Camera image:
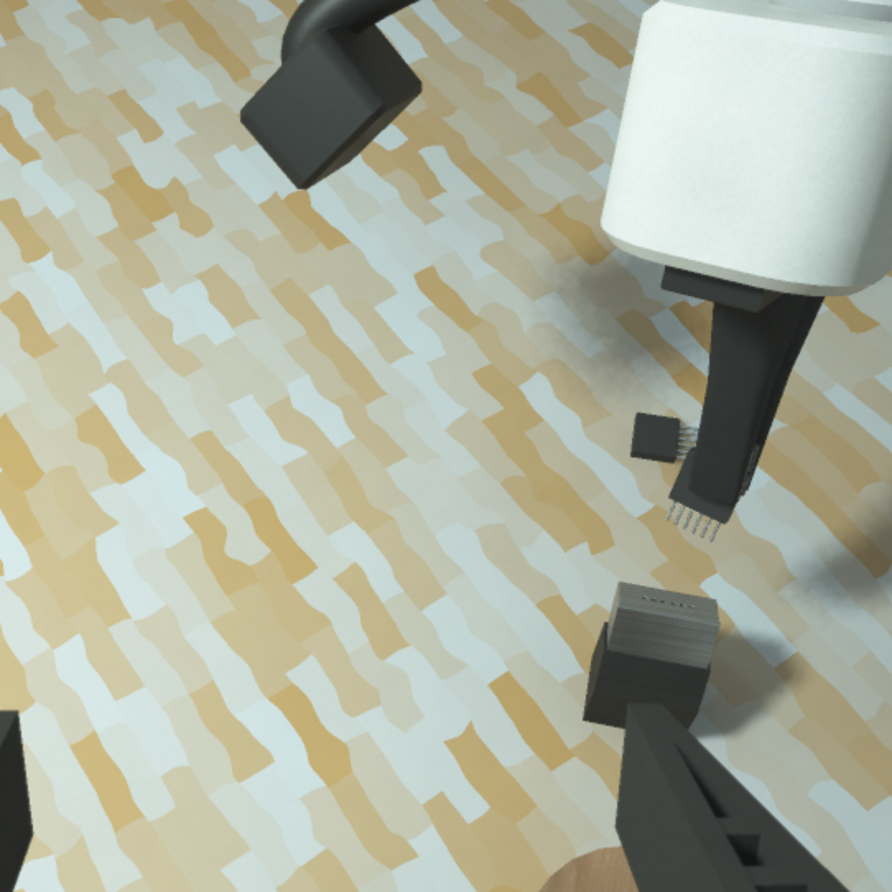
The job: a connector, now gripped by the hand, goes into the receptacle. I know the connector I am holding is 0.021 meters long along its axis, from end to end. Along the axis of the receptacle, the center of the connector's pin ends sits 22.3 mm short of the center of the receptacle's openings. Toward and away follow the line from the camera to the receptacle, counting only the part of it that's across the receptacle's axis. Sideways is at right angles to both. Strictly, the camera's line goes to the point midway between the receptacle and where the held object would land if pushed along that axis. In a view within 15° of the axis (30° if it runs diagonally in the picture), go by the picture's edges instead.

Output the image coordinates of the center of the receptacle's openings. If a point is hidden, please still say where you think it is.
[668, 602]
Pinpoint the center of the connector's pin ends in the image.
[688, 530]
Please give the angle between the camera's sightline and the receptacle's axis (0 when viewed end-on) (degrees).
62.5°
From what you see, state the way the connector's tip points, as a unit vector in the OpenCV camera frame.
[-0.23, 0.81, 0.54]
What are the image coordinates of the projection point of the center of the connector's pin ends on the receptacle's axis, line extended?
[687, 530]
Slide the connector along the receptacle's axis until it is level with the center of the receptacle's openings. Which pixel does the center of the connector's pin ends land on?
[668, 602]
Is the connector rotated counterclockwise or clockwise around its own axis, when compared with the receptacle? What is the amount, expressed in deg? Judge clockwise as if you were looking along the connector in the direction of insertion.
clockwise, 21.0°
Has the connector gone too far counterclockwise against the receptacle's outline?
No
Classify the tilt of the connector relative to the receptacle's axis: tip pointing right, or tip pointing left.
left
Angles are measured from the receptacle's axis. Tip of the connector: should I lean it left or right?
Right.
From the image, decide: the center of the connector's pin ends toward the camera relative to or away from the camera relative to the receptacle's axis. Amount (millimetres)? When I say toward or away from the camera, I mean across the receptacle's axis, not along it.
toward, 0.1 mm
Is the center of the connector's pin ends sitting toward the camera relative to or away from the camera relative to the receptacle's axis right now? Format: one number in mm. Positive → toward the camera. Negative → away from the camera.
0.1
